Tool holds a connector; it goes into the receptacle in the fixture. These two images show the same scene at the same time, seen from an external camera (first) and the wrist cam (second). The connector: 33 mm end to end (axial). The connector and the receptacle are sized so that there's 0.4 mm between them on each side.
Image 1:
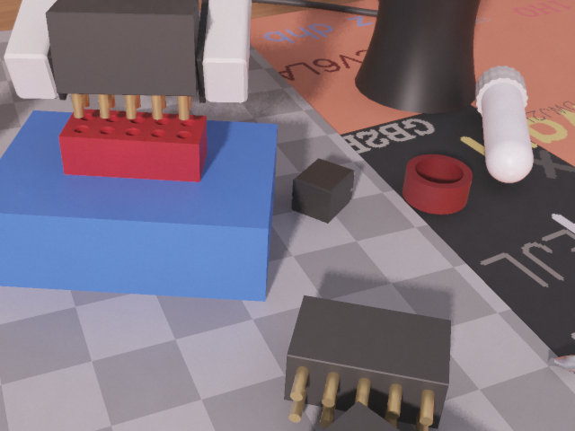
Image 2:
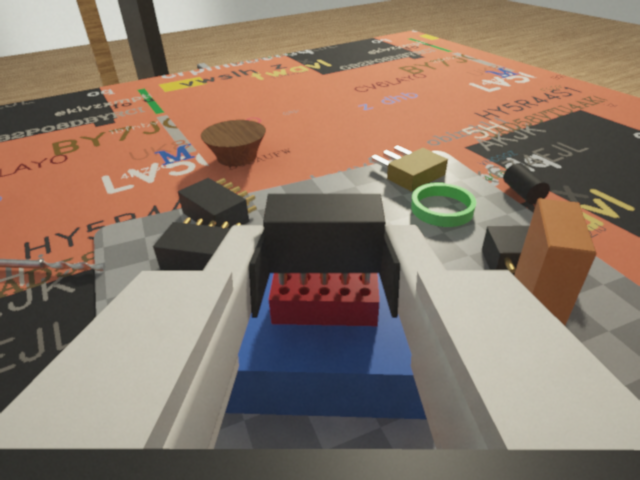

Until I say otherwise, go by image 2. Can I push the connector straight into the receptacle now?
Not yet. Swing the connector's top 3 deg to the far side, pivoting on its lower end. Turn it 2 deg clockwise, as seen from its top. Then slide it straight in.
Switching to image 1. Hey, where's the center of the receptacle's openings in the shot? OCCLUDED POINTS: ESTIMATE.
(134, 125)
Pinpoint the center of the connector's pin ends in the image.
(133, 111)
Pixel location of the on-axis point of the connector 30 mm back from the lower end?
(125, 16)
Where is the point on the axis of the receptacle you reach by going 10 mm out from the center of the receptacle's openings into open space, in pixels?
(132, 96)
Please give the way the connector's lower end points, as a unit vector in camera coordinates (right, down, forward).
[-0.02, 0.85, 0.53]
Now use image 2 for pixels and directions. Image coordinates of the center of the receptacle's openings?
(324, 284)
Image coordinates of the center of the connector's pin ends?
(324, 275)
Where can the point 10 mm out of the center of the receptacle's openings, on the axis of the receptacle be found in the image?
(324, 265)
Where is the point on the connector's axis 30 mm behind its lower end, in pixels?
(324, 214)
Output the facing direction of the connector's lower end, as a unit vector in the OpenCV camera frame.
[0.01, 0.76, 0.65]
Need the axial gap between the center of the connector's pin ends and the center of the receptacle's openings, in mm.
4.9 mm
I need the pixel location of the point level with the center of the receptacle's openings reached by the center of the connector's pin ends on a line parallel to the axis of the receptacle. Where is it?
(324, 284)
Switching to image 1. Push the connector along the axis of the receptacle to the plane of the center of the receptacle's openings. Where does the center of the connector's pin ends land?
(134, 125)
